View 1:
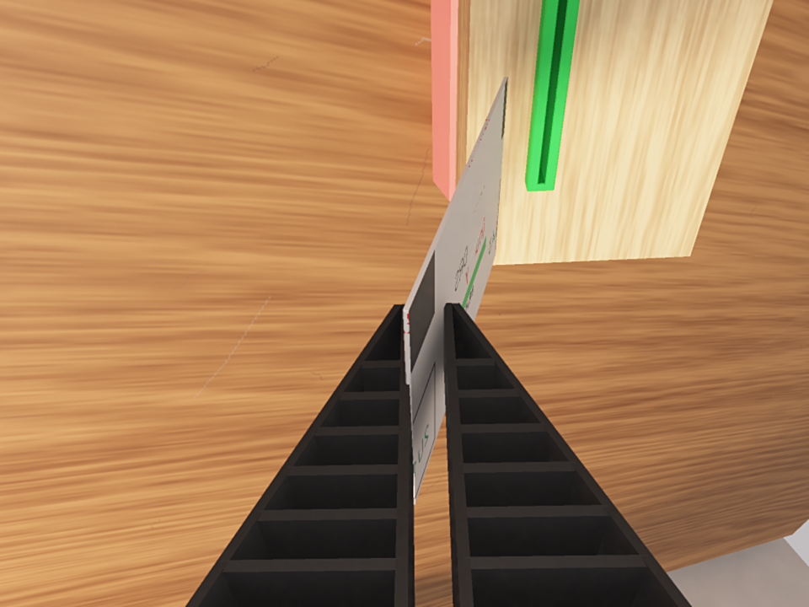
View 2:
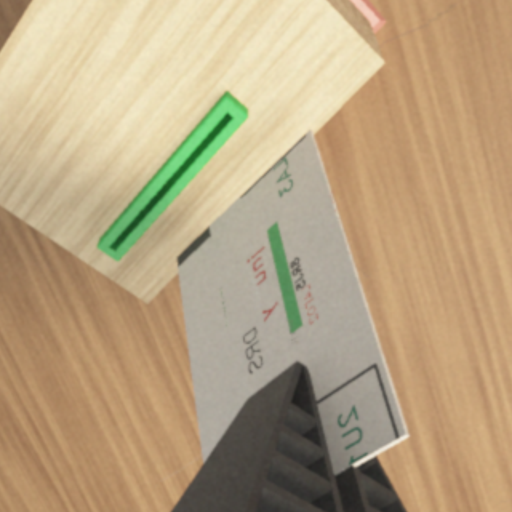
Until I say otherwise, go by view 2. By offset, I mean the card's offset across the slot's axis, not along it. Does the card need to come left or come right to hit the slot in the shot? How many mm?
Left, 19.7 mm
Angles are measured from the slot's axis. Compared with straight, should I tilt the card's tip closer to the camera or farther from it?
Farther from the camera.
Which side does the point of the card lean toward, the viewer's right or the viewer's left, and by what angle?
The viewer's left, 13°
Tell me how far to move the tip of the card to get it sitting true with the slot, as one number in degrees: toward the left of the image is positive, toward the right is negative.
-13°
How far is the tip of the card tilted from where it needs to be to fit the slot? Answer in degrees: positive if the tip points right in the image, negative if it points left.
-13°
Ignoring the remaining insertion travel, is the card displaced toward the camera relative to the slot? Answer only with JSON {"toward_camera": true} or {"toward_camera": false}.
{"toward_camera": true}
